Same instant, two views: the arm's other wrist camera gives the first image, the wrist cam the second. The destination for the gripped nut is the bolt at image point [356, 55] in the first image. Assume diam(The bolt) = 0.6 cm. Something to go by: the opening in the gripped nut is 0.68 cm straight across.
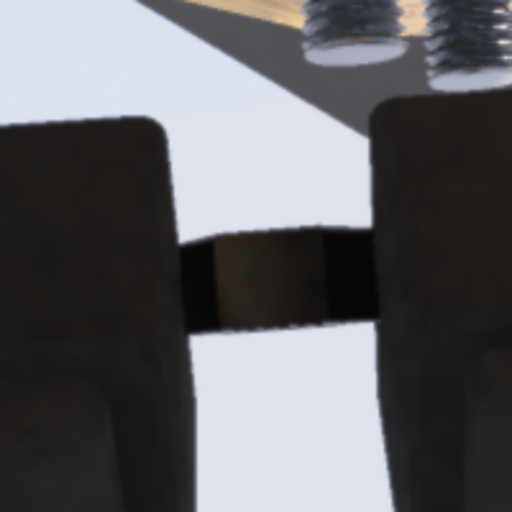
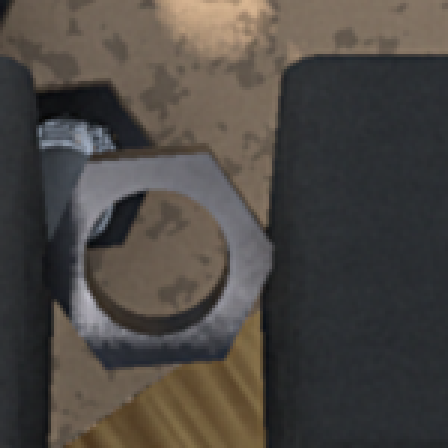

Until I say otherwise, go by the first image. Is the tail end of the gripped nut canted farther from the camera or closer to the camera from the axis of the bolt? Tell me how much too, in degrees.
Farther, 1 degree
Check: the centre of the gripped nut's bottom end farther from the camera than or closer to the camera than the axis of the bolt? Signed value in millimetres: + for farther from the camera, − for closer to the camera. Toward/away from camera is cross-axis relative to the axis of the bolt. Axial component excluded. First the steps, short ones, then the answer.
Leading end at (274, 234), bolt at (356, 55)
Gap along the axis ≈ 9.8 mm
Pushed straight on, it lands at (262, 58)
Its miss has a component of 4.6 px closer to the camera
Scale that way ≈ 3.6 px/mm
Offset = 4.6 / 3.6 = 1.3 mm
Answer: -1.3
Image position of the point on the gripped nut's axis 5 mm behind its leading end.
(282, 327)
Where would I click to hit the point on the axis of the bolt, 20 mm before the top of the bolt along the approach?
(385, 418)
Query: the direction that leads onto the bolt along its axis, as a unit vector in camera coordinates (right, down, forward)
[-0.07, -0.98, 0.18]
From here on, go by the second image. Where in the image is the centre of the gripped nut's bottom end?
(157, 246)
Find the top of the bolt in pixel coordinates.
(58, 196)
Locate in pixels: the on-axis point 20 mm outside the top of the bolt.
(34, 258)
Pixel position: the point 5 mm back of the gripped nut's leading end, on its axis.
(156, 262)
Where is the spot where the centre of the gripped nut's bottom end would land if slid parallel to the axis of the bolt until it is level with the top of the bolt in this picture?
(157, 217)
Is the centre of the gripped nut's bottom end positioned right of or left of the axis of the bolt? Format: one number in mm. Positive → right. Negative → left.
5.2
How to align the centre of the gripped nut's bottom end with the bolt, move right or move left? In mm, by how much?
Left, 5.2 mm
